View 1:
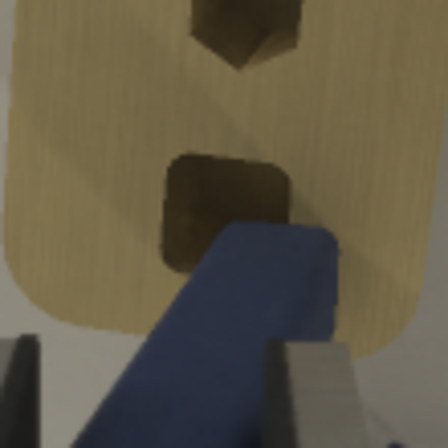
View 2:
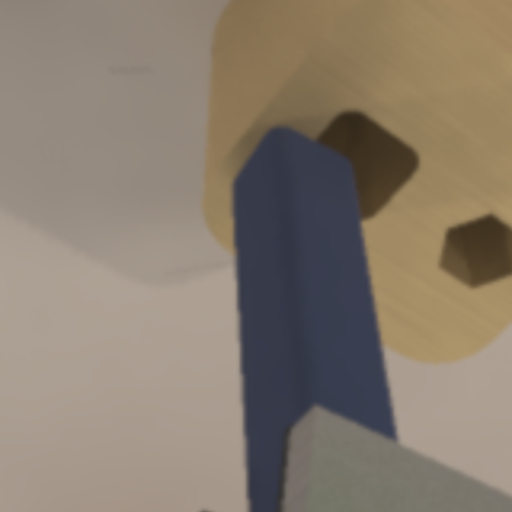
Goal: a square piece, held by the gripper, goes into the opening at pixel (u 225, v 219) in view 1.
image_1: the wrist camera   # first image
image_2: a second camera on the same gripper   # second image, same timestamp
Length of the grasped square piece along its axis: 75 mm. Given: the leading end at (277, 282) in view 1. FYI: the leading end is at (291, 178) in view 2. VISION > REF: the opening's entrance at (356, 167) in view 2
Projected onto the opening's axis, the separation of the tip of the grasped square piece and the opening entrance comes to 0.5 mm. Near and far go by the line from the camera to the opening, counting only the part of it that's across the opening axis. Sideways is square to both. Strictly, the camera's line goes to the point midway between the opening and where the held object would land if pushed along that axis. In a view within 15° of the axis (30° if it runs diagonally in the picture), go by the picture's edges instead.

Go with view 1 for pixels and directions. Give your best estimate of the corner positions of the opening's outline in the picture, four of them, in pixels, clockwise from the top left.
(168, 149), (294, 166), (281, 288), (157, 270)
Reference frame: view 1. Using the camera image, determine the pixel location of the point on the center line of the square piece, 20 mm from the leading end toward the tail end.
(249, 338)
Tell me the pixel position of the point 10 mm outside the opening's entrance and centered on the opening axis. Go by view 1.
(209, 247)
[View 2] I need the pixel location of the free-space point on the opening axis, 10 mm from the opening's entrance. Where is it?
(360, 211)
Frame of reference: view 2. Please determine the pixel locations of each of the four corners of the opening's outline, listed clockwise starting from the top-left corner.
(347, 101), (428, 159), (365, 227), (284, 175)
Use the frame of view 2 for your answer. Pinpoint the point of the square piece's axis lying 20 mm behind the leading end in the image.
(302, 274)
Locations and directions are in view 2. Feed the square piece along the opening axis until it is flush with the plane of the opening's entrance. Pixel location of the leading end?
(291, 176)
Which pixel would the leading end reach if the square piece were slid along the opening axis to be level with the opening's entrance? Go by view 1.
(277, 280)
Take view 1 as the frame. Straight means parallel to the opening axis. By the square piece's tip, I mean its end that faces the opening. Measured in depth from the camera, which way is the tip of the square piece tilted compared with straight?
Away from the camera
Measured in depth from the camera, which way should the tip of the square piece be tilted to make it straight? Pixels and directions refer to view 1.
Toward the camera
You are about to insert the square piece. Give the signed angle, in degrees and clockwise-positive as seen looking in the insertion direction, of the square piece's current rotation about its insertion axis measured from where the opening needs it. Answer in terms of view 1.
-5°
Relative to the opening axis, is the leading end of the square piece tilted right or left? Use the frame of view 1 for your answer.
right
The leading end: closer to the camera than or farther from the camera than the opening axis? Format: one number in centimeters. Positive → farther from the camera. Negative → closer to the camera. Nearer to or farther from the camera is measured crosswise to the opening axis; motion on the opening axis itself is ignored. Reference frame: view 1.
0.36
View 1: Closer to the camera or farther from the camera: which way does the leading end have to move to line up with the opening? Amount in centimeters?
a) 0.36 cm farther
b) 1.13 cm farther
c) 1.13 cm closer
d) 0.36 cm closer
d
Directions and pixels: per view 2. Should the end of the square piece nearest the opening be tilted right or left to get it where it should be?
right
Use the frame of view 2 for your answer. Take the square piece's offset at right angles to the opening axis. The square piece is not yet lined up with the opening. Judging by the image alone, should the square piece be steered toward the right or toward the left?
Toward the right
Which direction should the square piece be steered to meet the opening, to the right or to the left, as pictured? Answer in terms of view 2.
It should be steered to the right.
